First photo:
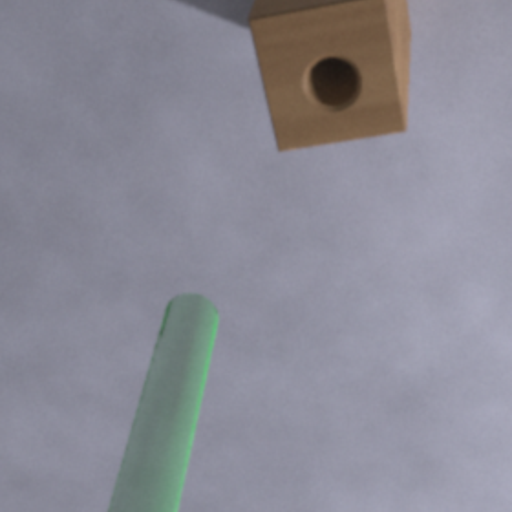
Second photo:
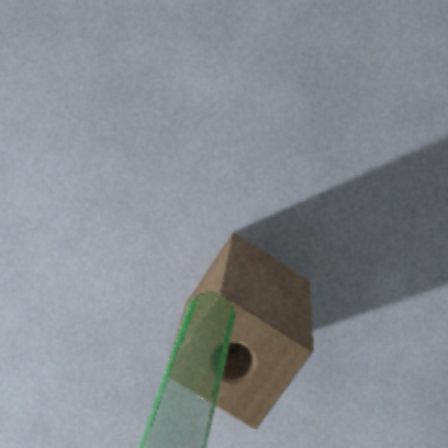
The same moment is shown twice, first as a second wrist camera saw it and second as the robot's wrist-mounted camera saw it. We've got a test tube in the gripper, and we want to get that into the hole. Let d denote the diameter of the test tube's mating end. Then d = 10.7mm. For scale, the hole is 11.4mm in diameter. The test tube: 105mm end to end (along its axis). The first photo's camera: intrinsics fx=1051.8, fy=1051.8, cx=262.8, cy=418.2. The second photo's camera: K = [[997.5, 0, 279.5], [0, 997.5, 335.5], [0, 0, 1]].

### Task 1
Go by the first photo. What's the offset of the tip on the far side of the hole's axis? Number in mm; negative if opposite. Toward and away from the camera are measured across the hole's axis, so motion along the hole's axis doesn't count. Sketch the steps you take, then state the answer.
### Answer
The first photo: tip at (192, 313), hole at (332, 83)
The second photo: tip at (211, 313), hole at (233, 362)
Let g be the gap along the axis, d the offset away from the first photo's camera, and s the offset to the right in the first photo
s ≈ -16.3 mm
In the first photo it looks 47.8 mm out along the axis: 0.37 g + 0.92 d + 0.08 s = 47.8
In the second photo it looks -10.0 mm out along the axis: 0.38 g - 0.72 d + 0.58 s = -10.0
Solving: g = 56.6 mm, d = 30.6 mm
Answer: 30.6
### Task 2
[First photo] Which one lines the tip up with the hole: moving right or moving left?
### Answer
right
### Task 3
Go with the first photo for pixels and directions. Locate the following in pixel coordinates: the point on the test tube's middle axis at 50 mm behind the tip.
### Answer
(149, 483)
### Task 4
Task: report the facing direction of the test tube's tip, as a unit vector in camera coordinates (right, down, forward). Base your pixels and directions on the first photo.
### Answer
[0.09, -0.63, 0.77]
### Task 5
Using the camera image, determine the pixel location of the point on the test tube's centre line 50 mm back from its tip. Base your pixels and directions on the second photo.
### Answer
(182, 413)
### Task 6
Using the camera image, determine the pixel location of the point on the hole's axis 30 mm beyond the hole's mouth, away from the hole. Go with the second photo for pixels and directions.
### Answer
(227, 405)
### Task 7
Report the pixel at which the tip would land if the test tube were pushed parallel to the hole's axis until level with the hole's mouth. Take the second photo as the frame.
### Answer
(226, 245)
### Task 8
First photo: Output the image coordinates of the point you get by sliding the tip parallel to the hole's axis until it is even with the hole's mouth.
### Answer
(233, 183)
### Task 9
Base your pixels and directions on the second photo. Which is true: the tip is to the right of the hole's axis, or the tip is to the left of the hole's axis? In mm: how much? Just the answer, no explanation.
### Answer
left, 7.5 mm
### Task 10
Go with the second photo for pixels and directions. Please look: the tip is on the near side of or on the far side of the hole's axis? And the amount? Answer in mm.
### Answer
near side, 33.7 mm
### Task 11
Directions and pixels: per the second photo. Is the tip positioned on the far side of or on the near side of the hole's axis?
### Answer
near side
